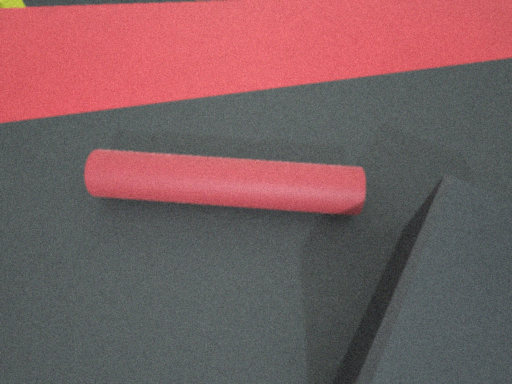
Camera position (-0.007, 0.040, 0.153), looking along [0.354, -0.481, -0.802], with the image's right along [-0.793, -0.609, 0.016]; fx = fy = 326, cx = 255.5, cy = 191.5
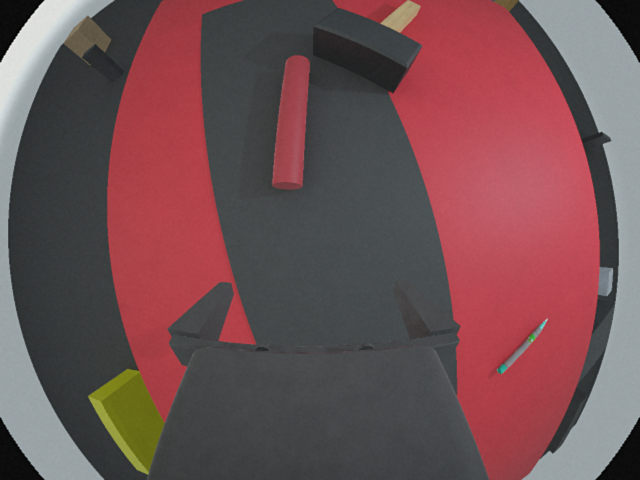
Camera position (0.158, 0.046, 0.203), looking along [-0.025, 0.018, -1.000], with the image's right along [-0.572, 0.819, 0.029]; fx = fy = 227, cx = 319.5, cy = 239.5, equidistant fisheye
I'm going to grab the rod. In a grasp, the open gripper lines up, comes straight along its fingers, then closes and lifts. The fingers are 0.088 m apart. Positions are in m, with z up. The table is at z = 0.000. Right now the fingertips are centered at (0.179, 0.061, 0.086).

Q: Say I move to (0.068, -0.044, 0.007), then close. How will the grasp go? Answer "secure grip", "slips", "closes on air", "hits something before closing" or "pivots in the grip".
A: secure grip

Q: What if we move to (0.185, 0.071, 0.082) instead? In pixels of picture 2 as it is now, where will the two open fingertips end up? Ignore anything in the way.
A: (244, 306) and (398, 303)

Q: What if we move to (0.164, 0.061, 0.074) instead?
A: (252, 264) and (401, 262)
